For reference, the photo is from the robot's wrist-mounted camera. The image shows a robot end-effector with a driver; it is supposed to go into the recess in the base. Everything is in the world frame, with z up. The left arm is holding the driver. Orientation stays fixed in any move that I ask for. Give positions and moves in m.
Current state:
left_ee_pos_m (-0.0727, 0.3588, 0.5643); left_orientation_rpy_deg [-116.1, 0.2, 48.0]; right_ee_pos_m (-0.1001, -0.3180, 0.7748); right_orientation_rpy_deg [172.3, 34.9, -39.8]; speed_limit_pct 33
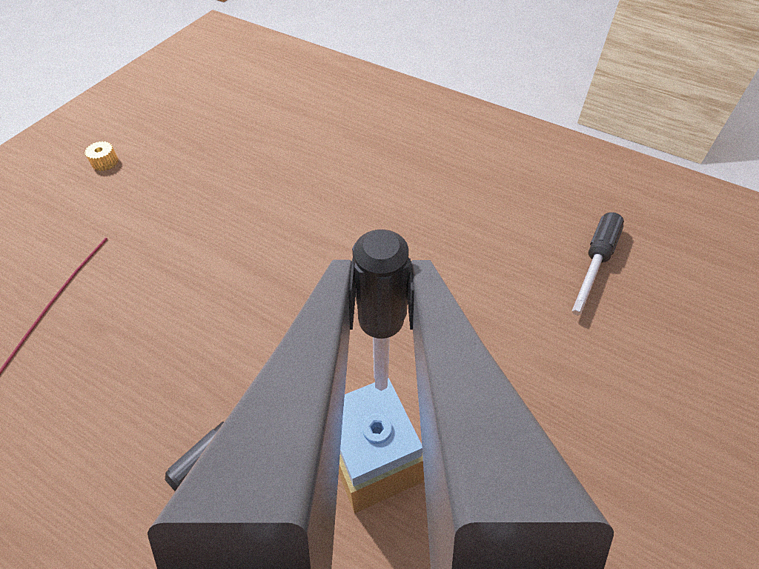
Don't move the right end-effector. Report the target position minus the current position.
(0.0000, 0.0000, 0.0000)
